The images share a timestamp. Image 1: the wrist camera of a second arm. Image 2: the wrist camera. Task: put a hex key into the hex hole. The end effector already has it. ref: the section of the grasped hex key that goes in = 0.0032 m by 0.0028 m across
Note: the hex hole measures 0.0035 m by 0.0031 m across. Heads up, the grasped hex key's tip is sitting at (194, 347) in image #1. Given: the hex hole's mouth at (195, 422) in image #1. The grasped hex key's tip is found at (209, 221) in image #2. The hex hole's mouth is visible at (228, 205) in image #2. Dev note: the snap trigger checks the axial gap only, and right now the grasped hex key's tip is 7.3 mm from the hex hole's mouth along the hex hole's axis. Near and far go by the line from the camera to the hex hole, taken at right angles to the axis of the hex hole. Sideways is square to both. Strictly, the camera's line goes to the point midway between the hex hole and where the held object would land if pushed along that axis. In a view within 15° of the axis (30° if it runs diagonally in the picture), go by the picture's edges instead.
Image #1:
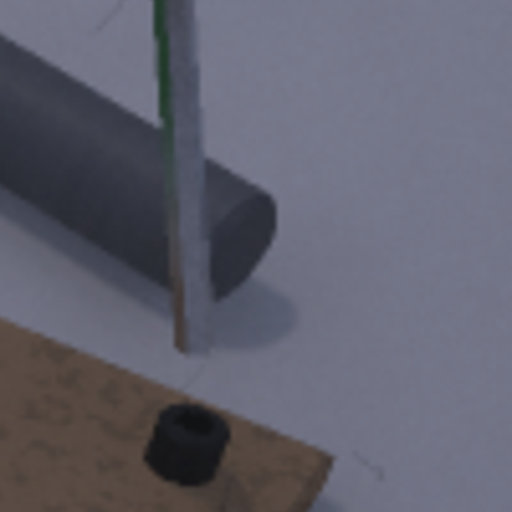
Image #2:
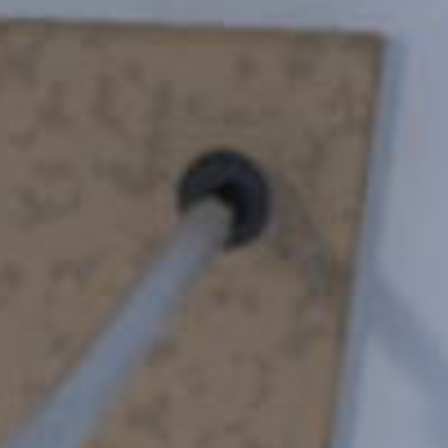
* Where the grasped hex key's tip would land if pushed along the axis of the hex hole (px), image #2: (196, 203)
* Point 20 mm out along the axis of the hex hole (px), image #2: (270, 260)
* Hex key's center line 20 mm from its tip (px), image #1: (183, 154)

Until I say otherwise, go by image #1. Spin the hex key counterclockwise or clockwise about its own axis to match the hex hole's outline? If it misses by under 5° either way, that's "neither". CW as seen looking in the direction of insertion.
neither

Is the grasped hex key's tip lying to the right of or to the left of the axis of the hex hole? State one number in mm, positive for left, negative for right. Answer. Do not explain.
+2.1

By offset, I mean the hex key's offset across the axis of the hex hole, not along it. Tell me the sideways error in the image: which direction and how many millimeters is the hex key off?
Left, 2.1 mm
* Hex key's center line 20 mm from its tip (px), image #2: (147, 304)
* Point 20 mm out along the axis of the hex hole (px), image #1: (262, 242)
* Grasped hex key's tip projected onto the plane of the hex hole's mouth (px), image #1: (171, 411)

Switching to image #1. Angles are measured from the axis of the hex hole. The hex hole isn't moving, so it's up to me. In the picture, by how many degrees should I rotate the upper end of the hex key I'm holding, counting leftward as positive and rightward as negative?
-17°

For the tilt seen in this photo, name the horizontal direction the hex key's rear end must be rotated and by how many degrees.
Right, 17°
